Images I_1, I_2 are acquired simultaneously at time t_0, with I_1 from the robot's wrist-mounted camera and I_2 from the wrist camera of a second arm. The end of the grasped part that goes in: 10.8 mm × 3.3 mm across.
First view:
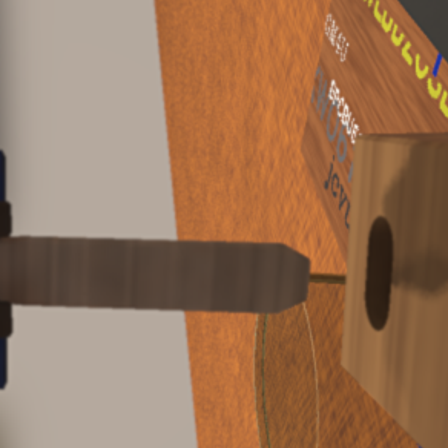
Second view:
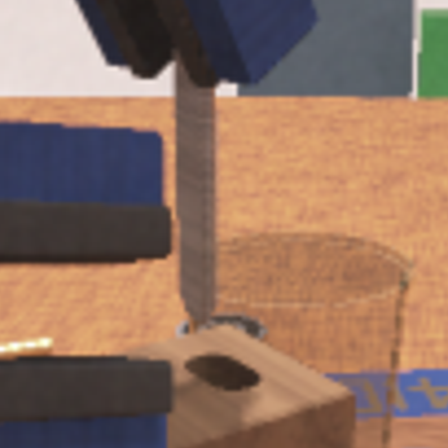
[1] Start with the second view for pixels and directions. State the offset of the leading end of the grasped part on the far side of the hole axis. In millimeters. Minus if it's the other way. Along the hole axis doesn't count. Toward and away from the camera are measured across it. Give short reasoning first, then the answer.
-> The second view: leading end at [198, 317], hole at [222, 371]
The first view: leading end at [307, 279], hole at [378, 273]
Let g be the gap along the axis, d the offset away from the second view's camera, and s the offset to the right in the second view
s ≈ -4.3 mm
In the second view it looks 9.8 mm out along the axis: 0.91 g + 0.41 d = 9.8
In the first view it looks 0.8 mm across the axis (down is positive): 0.71 d - 0.7 s = 0.8
Solving: g = 12.2 mm, d = -3.1 mm
Answer: -3.1
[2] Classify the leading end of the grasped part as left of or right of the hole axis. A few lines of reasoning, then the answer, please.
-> Leading end at [198, 317], hole at [222, 371]
Gap along the axis ≈ 12.1 mm
Pushed straight in, it lands at [199, 378]
Its miss has a component of 22.9 px left
Scale that way ≈ 5.39 px/mm
Offset = 22.9 / 5.39 = 4.2 mm
Answer: Left
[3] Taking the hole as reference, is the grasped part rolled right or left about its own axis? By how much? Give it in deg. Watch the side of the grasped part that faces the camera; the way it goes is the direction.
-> 2 degrees left
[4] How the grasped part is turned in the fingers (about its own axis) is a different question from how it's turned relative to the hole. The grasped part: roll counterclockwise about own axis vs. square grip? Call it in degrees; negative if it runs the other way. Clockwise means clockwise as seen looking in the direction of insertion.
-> -14
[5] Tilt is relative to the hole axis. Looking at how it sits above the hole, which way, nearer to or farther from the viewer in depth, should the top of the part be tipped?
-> Away from the viewer
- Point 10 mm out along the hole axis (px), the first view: [311, 274]
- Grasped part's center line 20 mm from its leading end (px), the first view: [170, 275]
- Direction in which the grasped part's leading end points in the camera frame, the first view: [1.00, 0.03, -0.06]
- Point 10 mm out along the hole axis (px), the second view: [221, 321]
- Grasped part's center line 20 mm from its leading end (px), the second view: [196, 212]
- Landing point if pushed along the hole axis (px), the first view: [392, 279]
